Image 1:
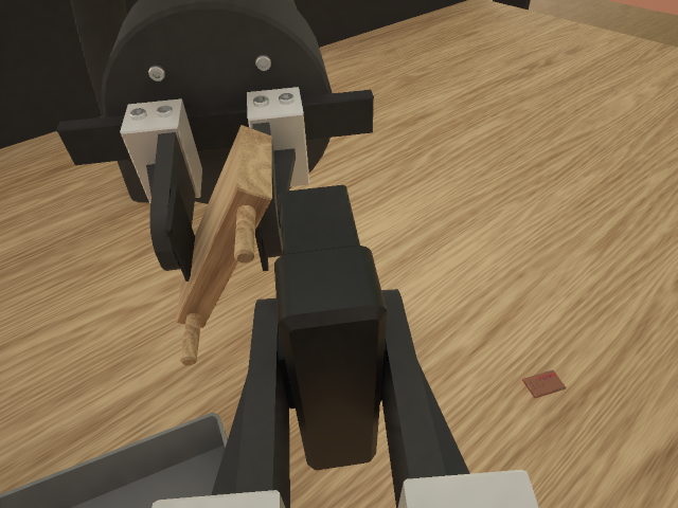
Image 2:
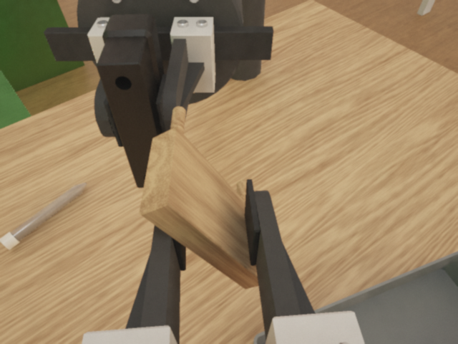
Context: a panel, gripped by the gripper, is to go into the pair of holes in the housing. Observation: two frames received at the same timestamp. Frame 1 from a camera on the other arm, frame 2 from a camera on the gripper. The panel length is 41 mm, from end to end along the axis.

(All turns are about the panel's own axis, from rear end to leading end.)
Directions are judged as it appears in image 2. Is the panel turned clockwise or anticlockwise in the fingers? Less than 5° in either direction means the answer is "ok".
anticlockwise

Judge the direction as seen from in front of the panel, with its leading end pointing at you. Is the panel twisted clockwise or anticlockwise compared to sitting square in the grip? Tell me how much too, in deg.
29° clockwise

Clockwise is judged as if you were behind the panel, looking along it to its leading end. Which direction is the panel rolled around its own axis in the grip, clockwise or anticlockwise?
anticlockwise

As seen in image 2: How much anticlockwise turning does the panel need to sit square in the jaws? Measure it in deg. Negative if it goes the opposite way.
-29
